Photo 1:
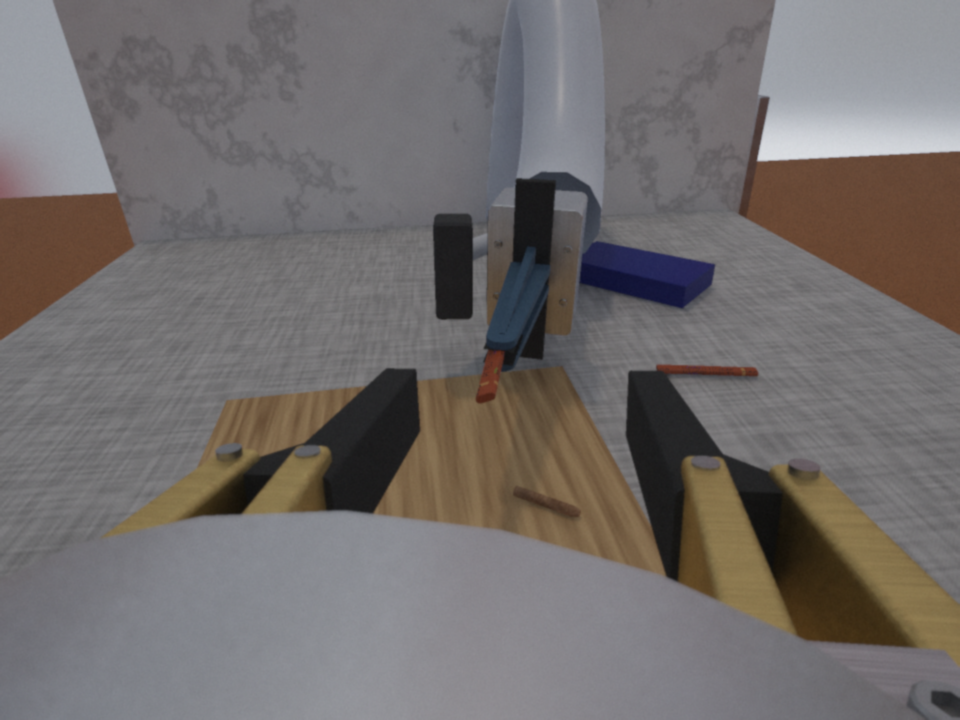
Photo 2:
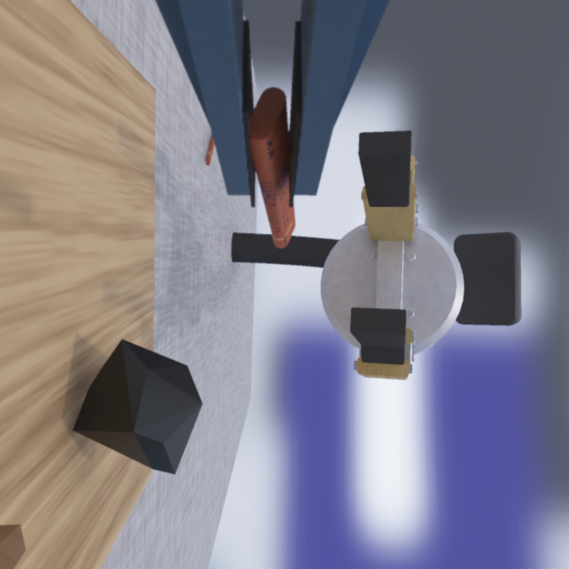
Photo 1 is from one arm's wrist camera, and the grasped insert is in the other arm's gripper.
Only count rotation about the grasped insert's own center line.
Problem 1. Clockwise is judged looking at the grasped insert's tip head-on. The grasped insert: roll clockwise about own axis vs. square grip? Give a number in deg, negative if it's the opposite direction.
-24
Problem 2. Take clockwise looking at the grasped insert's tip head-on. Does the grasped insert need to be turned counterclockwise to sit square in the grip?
no
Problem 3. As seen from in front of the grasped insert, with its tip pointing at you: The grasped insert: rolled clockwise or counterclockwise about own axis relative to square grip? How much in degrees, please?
counterclockwise, 24°
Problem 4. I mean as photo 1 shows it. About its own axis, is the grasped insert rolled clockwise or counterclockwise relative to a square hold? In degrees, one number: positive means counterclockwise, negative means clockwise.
24
